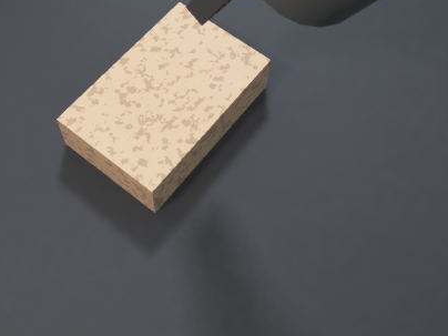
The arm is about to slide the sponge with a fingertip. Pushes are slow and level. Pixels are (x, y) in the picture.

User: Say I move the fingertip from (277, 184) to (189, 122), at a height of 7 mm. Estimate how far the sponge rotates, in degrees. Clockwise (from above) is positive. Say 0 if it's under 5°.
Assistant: 0

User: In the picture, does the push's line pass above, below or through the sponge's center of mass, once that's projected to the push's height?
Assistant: Through it

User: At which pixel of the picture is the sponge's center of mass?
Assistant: (167, 101)

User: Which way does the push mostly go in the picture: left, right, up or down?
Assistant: left
